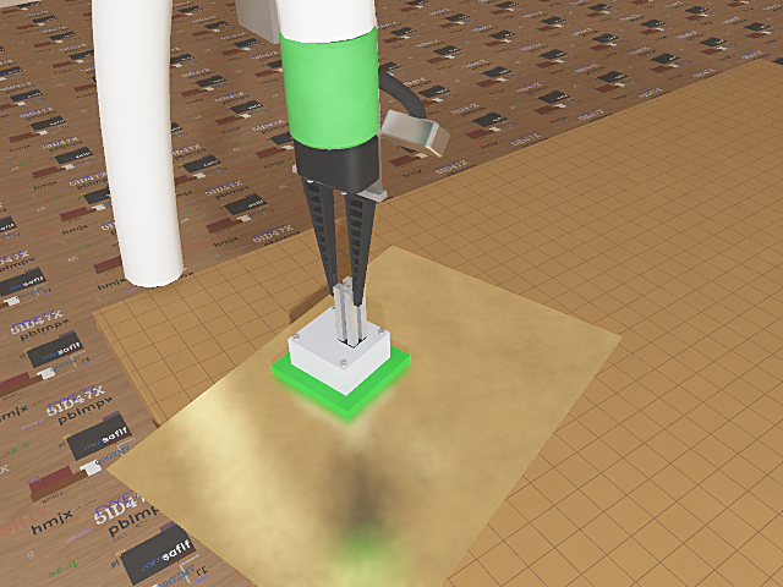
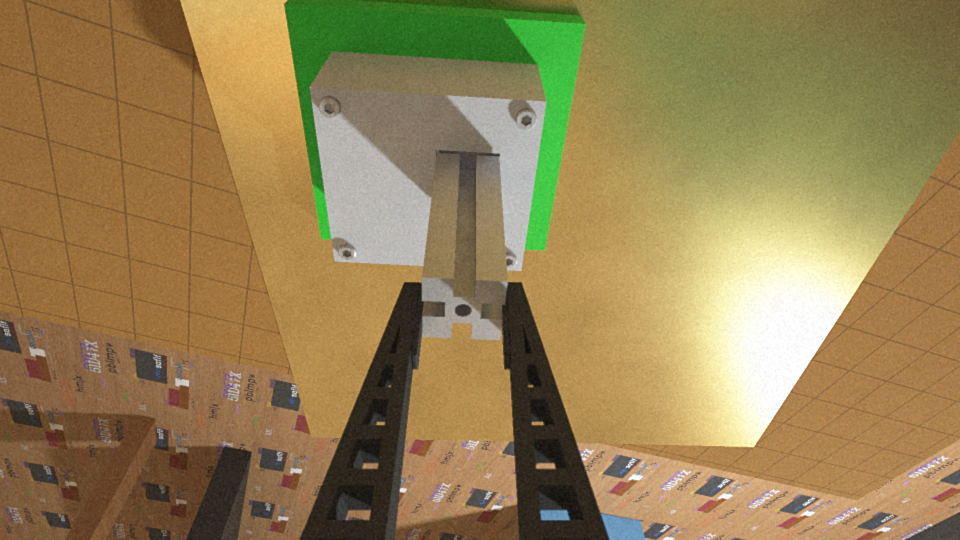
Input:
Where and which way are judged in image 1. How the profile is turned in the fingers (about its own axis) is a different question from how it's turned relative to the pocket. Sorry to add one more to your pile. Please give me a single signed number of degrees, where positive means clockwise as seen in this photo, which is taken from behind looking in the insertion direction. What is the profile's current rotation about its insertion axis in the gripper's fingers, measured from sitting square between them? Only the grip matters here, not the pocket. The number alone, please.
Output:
3
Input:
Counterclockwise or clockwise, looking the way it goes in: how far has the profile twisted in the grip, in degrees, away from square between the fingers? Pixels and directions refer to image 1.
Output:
clockwise, 3 degrees
